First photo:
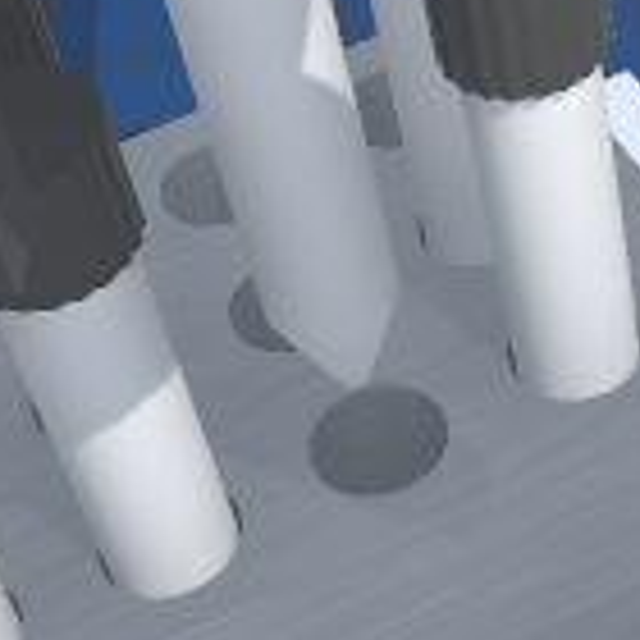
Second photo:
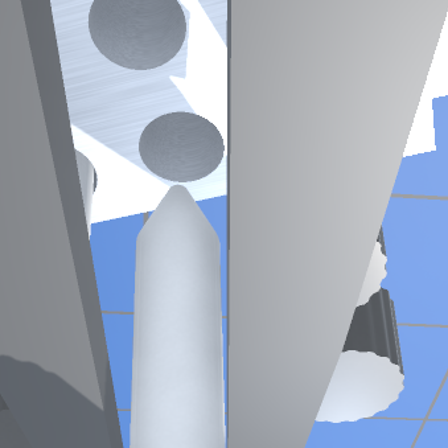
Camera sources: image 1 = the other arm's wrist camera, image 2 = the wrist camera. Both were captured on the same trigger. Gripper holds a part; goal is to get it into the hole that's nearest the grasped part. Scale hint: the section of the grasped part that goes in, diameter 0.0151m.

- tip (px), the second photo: (178, 192)
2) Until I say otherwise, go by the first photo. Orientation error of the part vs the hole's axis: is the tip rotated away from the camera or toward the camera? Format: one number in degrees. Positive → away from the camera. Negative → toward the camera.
0
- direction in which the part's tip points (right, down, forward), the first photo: [0.12, 0.71, 0.69]
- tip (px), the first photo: (354, 375)
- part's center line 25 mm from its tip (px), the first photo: (309, 217)
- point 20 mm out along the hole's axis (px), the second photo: (181, 223)
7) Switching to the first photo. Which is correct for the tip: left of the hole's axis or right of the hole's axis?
left
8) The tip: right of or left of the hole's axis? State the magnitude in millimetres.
1 mm left
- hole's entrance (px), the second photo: (181, 148)
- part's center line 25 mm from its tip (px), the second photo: (177, 293)
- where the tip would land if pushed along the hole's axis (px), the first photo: (372, 442)
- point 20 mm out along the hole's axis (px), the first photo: (346, 324)
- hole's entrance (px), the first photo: (378, 439)
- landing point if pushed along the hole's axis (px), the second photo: (178, 149)
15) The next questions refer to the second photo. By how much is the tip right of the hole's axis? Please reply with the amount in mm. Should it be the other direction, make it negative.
-1
